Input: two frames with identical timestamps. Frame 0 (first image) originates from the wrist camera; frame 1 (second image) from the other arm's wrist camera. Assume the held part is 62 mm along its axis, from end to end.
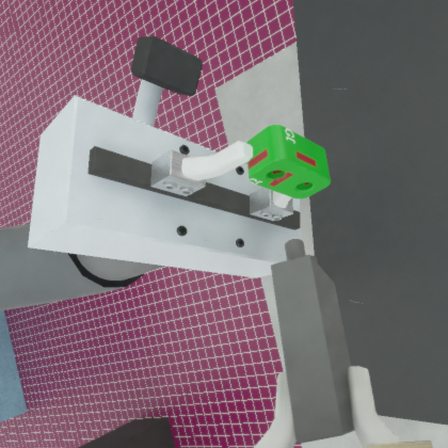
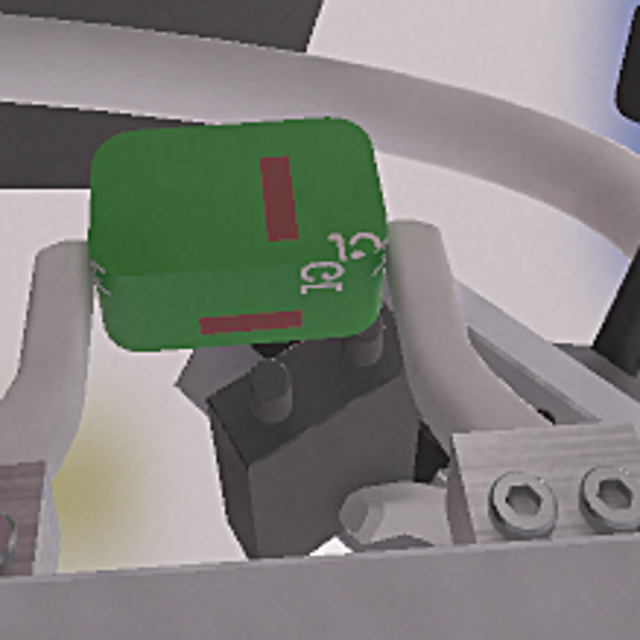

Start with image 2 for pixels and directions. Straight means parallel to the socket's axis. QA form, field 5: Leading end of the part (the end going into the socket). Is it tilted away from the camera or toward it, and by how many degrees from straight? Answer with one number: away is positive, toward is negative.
-3.6°
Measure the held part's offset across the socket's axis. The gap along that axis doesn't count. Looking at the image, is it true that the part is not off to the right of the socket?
No
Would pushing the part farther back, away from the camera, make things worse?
Yes
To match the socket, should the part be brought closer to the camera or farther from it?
Closer
